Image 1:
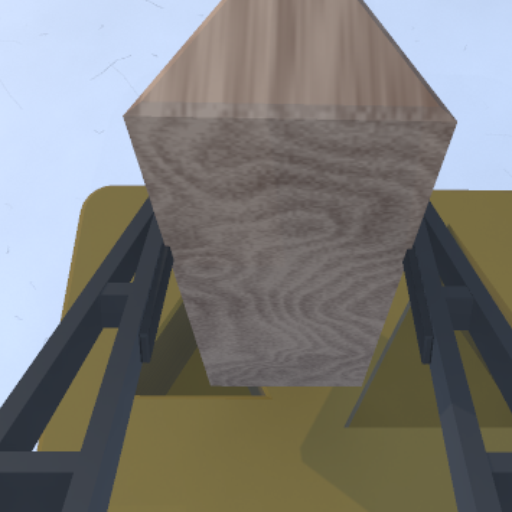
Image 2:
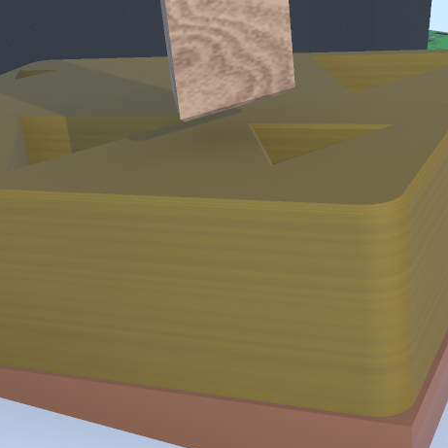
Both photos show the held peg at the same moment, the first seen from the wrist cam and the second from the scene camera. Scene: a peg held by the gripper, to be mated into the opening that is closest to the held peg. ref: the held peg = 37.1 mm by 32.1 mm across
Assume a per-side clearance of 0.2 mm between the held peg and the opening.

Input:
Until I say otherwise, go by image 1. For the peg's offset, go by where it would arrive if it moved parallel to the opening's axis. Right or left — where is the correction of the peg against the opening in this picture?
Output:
Left
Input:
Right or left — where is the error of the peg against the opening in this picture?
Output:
Right
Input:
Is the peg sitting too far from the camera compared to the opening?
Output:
No
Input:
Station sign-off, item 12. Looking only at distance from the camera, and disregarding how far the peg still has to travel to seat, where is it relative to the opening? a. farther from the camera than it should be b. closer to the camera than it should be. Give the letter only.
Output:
b
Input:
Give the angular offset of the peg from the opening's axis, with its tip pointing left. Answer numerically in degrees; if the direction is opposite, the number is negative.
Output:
0
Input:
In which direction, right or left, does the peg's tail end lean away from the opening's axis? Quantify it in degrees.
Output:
0°
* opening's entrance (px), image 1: [195, 351]
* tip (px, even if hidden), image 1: [287, 343]
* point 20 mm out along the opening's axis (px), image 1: [188, 329]
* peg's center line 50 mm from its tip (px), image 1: [288, 274]
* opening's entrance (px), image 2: [303, 136]
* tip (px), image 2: [216, 102]
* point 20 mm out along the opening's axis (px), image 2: [298, 59]
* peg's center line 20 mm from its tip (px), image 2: [207, 25]
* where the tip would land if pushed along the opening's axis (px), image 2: [219, 135]
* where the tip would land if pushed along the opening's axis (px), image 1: [287, 353]
